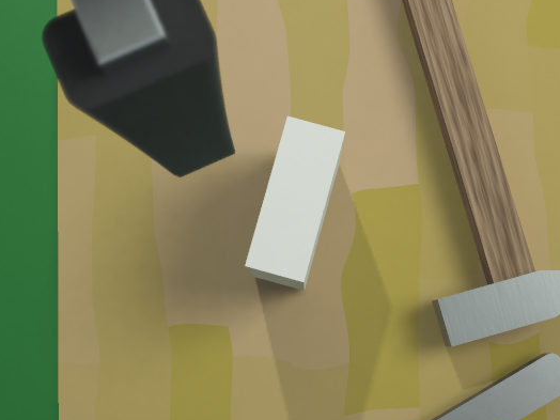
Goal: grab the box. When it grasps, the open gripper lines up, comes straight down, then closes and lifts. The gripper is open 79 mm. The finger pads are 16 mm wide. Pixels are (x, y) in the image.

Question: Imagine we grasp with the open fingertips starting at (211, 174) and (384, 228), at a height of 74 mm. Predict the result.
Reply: It's held firmly, and lifts cleanly.
